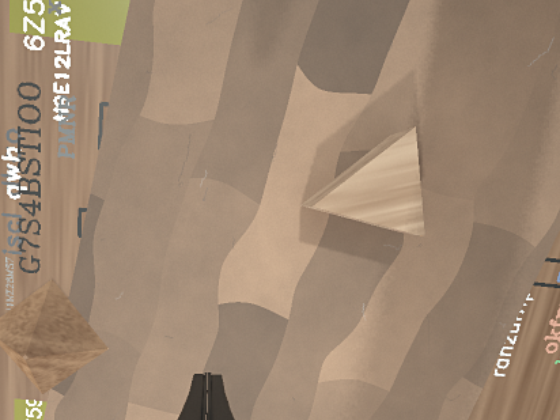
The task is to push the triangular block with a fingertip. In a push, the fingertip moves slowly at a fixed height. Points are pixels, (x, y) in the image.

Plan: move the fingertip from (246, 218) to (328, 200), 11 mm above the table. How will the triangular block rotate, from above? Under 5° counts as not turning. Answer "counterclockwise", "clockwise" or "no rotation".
no rotation
